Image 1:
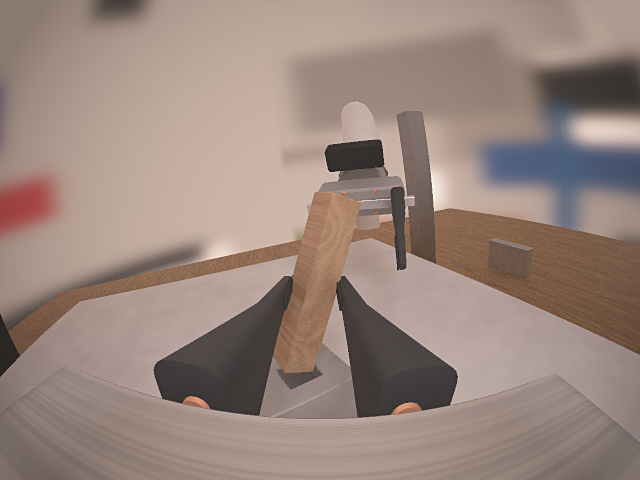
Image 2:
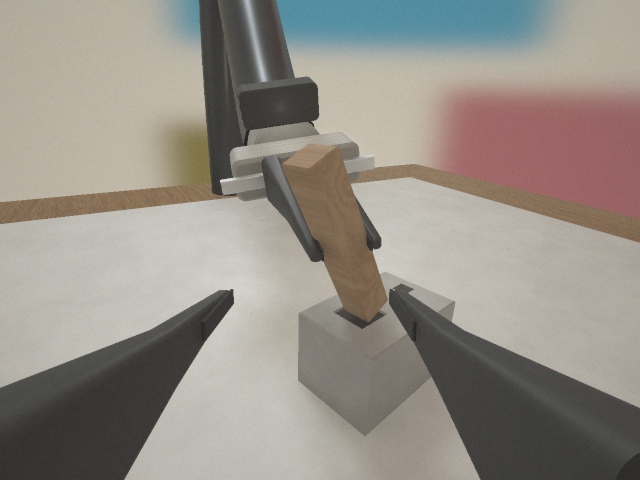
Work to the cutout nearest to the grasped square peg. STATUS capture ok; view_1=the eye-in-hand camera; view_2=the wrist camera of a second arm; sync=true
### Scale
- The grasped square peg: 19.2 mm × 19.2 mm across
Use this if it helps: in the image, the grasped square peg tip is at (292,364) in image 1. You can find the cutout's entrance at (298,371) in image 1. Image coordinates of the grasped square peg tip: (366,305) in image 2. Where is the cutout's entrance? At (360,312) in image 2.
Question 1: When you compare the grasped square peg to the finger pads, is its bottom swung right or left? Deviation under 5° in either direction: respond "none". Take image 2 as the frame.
Right
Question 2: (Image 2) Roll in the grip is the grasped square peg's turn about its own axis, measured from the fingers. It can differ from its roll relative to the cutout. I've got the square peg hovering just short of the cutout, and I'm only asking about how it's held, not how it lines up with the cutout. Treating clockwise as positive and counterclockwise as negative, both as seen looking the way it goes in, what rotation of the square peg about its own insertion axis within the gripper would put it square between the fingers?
31°
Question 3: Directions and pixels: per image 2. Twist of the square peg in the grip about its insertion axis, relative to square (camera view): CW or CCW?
CCW
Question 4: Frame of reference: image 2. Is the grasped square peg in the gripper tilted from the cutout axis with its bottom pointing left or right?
Right
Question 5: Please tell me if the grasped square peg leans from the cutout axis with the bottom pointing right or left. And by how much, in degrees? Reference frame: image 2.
Right, 17°
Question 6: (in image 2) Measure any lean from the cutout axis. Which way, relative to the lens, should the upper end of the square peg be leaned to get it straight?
Away from the lens
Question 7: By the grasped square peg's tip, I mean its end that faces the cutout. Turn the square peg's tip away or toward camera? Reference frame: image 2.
toward
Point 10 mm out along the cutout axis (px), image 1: (295,359)
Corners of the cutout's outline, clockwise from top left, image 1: (276,369), (306,356), (322,373), (290,388)
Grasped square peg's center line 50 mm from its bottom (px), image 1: (312,290)
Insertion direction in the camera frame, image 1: [0.15, 0.96, 0.24]
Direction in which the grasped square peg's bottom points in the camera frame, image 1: [-0.26, 0.97, 0.05]
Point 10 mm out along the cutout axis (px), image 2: (361,298)
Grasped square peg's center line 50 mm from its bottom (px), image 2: (343,245)
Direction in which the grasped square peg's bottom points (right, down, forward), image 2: [0.32, 0.74, 0.59]
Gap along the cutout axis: 0.005 m
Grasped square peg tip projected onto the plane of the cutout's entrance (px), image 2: (365,313)
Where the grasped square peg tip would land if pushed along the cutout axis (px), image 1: (293,370)
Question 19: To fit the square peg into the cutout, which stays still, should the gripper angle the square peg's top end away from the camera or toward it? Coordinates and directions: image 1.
Angle the top end 5 degrees toward the camera.
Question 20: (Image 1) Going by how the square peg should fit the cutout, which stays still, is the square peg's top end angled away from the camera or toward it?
The top end is angled 5 degrees away from the camera.
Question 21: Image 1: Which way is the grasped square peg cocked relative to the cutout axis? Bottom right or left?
Left
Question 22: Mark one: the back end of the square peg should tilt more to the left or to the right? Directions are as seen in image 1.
left
